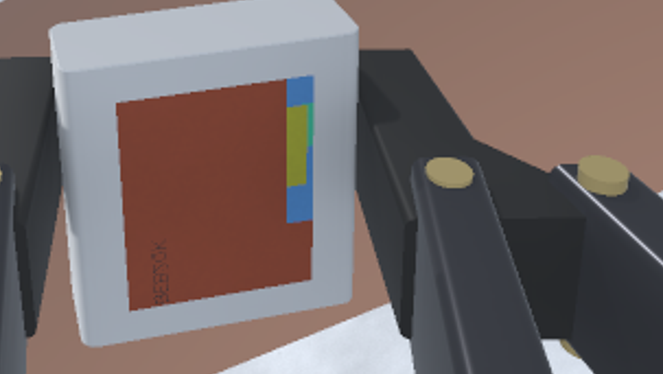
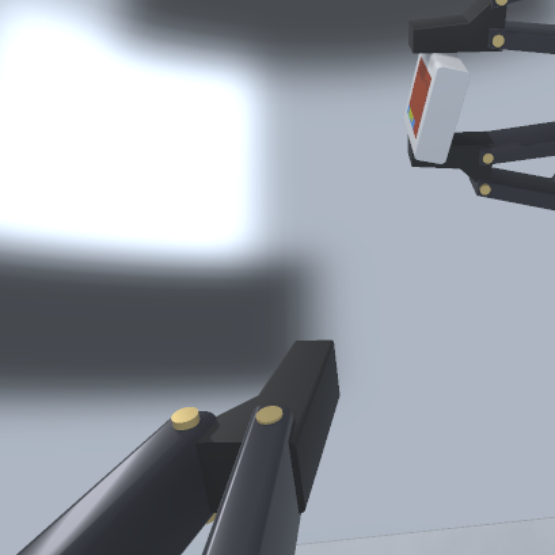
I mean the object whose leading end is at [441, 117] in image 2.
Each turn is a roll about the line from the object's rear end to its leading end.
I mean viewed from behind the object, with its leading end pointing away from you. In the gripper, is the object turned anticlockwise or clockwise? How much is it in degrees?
13° anticlockwise

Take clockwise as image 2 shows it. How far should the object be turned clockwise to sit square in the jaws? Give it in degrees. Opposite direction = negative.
-13

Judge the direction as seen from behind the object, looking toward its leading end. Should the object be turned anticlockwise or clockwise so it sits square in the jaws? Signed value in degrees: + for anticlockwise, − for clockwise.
-13
